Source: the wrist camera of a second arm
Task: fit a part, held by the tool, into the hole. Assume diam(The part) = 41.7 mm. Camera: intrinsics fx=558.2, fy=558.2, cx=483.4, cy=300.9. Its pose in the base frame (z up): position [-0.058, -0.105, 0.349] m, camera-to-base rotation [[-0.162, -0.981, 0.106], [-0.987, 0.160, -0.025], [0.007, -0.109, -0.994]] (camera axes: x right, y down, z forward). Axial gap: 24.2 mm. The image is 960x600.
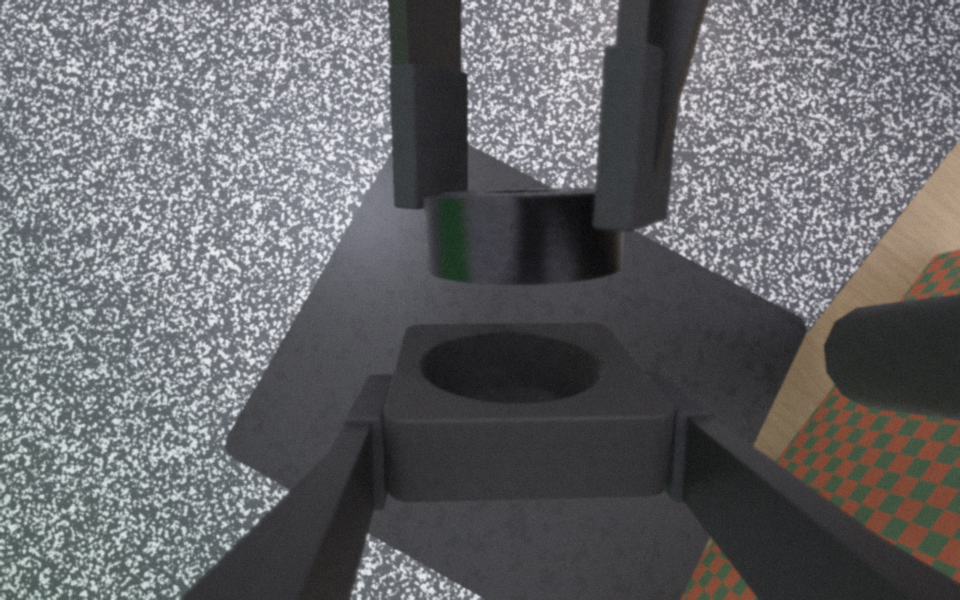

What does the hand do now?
Swing the part's tail end 2° to the right and 3° toward the viewer, pivoting on its leading end. Shift the part 2.4 mm to the left and 4.1 mm away from the viewer. Then slide it straight in.
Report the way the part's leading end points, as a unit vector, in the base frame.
[-0.94, 0.12, -0.33]
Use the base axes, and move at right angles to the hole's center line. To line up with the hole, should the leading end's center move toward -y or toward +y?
+y
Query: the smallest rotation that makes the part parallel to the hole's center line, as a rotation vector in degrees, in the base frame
[0, -3, -2]
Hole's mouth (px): (510, 362)
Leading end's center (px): (523, 266)
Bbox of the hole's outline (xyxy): [420, 332, 600, 402]
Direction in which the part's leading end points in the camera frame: [0.03, 0.97, 0.23]
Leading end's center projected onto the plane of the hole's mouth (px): (520, 369)
